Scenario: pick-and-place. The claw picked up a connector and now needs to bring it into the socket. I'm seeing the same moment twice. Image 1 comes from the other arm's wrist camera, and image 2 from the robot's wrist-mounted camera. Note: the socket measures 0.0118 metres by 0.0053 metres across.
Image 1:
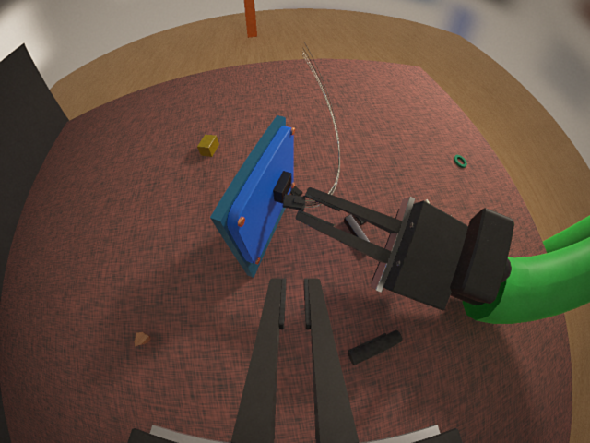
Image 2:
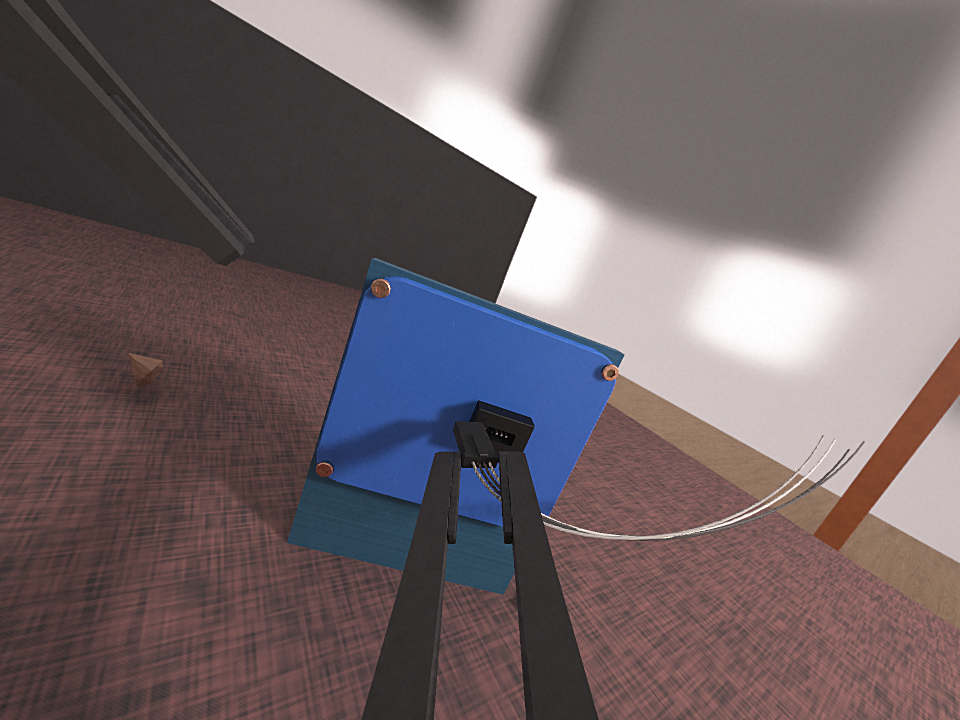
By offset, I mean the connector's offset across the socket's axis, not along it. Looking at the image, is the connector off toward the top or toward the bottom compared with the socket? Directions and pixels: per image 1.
It's off toward the bottom of the image.
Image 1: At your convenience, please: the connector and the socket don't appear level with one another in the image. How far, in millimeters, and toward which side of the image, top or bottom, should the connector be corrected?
Toward the top, 11.0 mm
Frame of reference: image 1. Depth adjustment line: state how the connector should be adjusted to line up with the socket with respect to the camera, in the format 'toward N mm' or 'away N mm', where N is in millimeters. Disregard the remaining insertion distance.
away 8.2 mm
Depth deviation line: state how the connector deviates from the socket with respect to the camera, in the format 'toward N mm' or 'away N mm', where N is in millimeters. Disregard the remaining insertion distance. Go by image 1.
toward 8.2 mm
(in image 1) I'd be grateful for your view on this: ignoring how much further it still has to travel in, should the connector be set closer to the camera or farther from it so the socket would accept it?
farther
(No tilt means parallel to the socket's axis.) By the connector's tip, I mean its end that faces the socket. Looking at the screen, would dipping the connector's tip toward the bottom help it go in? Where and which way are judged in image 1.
No
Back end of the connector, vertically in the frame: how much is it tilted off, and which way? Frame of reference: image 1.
8°, up
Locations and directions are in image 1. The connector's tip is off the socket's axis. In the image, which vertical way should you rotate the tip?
Up
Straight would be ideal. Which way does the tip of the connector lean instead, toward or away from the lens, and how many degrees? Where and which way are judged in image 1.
Toward the lens, 18°
